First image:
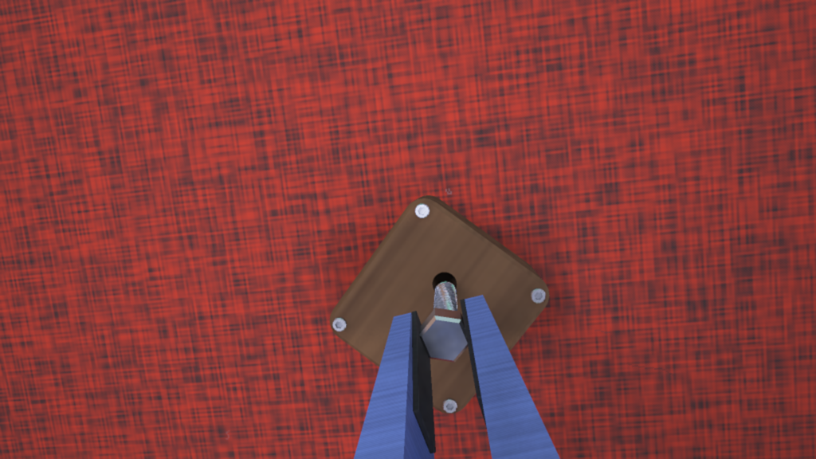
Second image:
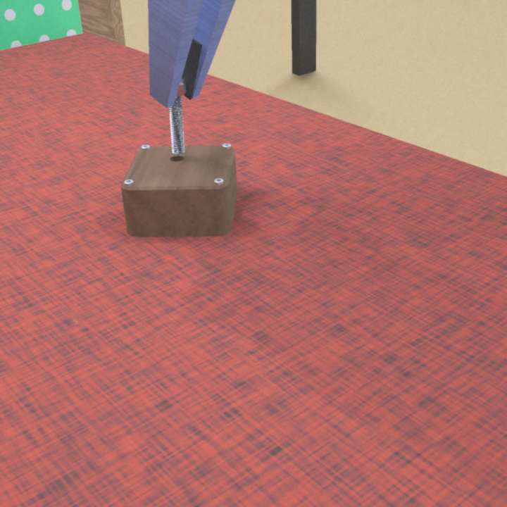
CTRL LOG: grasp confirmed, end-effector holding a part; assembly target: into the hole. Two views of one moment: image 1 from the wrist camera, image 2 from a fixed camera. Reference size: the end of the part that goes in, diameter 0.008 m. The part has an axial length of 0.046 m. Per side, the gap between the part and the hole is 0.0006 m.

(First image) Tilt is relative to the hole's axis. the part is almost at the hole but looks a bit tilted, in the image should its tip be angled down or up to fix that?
its tip should be angled down.
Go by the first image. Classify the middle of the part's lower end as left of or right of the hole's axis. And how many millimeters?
0.6 mm right
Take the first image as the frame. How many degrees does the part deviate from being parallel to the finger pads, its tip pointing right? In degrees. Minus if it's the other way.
0
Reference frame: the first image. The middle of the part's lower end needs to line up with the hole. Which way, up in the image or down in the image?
Up
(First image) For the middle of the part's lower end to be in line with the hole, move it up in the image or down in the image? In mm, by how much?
1.7 mm up
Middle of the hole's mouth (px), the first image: (444, 284)
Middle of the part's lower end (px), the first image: (445, 291)
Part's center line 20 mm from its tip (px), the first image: (445, 309)
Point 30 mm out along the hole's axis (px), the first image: (442, 305)
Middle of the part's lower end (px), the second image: (178, 152)
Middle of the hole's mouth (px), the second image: (176, 158)
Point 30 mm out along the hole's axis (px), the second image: (172, 112)
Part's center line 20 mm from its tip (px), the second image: (176, 121)
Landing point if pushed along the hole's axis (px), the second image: (179, 159)
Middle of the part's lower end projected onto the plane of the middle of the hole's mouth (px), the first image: (446, 288)
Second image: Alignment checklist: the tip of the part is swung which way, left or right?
left
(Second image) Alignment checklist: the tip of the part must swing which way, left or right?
right
